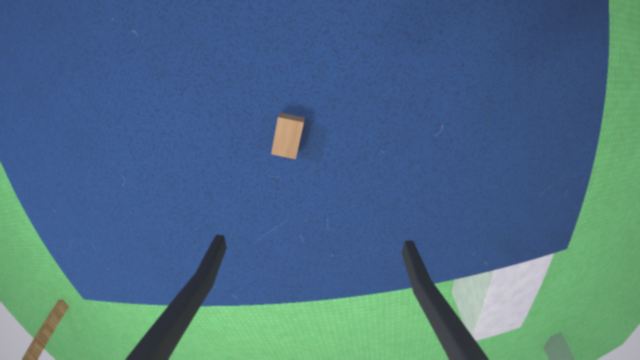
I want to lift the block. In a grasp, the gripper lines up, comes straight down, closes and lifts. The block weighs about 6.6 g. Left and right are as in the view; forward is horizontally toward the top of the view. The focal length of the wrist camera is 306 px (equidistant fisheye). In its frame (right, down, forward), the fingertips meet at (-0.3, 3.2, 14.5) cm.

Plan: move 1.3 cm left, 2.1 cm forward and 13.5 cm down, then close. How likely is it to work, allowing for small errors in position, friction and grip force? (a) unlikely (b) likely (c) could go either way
a

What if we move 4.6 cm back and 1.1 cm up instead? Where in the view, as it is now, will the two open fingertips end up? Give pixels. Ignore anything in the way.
(237, 314) and (392, 318)

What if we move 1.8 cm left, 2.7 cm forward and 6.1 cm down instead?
(218, 144) and (358, 147)

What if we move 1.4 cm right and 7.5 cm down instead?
(273, 172) and (398, 176)

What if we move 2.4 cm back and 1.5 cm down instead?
(239, 257) and (390, 261)

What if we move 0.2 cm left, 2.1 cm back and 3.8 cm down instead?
(242, 228) and (381, 232)

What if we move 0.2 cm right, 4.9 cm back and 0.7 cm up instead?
(241, 313) and (393, 316)

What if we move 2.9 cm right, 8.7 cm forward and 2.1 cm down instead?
(279, 50) and (473, 66)

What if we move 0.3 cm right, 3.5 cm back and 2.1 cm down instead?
(248, 263) and (391, 267)
